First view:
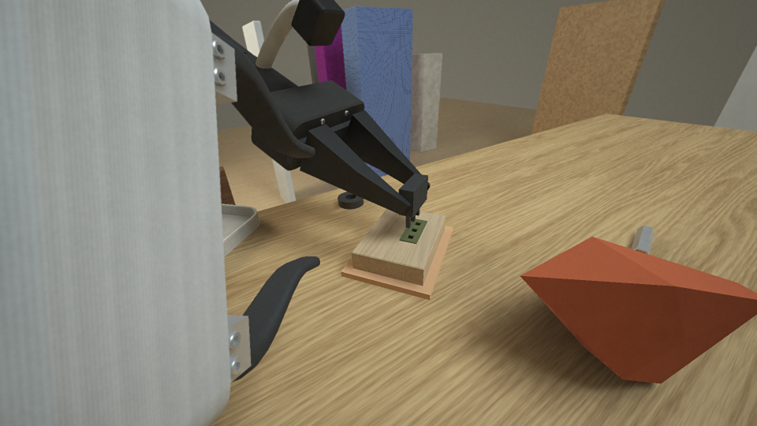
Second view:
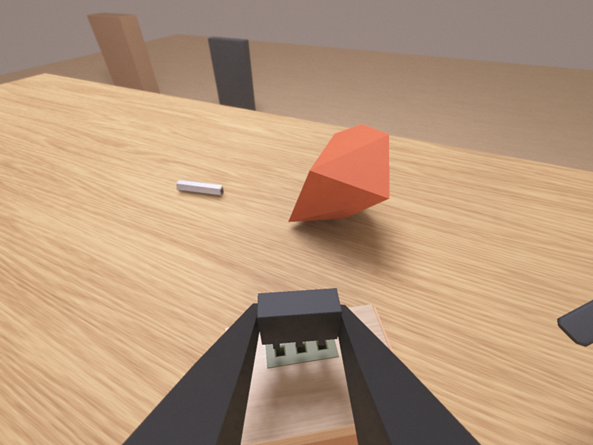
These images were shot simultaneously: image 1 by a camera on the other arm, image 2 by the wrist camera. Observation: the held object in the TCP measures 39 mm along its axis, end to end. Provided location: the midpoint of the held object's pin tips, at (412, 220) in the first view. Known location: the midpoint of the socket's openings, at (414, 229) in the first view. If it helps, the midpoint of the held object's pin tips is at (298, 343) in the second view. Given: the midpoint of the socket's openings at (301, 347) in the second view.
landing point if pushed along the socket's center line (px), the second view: (298, 351)
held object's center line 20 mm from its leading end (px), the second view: (298, 324)
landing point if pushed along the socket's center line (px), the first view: (412, 228)
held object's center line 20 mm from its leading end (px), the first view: (413, 201)

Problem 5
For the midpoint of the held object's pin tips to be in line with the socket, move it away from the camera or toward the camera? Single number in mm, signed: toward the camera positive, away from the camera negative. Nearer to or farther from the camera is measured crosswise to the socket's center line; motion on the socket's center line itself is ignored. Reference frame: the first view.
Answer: 2.0

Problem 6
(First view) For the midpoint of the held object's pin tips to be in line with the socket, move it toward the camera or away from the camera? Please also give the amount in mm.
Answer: 2.0 mm toward
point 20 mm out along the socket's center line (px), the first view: (414, 211)

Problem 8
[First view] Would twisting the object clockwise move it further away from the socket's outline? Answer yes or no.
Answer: Yes

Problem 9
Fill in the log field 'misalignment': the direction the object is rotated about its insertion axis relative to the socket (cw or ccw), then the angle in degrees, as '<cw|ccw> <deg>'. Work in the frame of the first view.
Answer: cw 4

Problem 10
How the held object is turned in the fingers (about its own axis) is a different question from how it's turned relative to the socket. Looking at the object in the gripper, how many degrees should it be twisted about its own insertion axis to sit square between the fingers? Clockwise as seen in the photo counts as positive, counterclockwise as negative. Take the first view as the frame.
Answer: 5°

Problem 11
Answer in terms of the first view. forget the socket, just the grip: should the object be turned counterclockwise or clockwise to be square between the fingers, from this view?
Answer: clockwise
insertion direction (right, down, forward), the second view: [0.01, 0.74, 0.67]
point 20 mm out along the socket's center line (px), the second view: (301, 329)

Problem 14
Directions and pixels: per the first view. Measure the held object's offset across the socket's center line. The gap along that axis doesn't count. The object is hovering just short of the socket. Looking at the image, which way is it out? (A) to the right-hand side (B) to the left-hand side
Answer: B

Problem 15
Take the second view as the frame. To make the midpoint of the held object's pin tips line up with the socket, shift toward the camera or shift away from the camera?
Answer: away
